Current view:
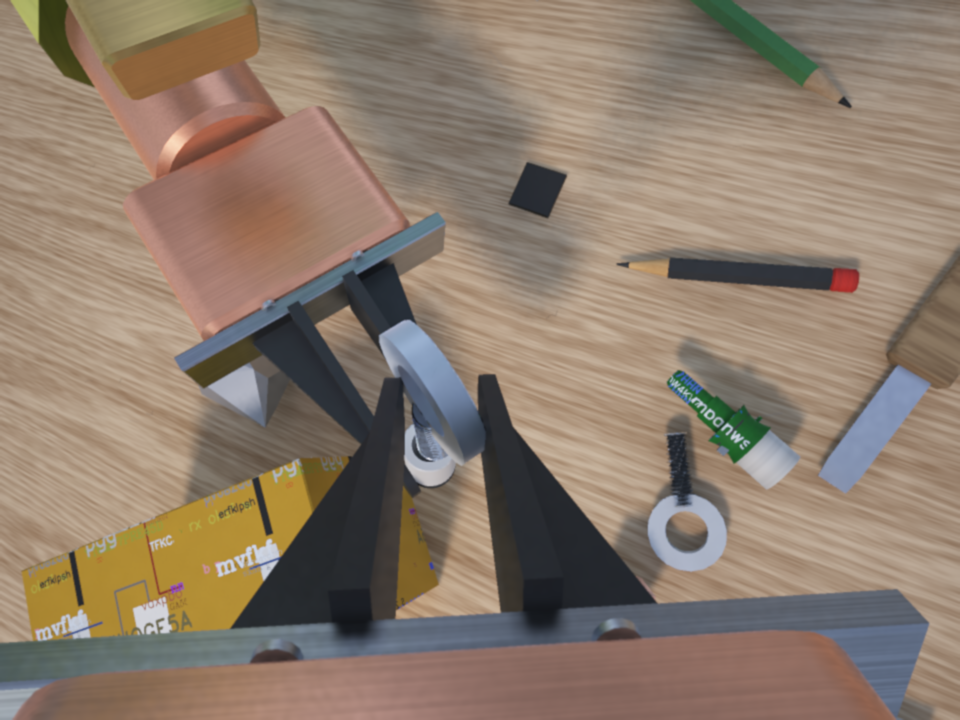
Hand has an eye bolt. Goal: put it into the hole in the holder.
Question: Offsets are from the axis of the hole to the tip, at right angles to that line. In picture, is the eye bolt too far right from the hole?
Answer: Yes
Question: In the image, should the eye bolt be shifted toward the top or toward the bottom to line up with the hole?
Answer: Toward the top
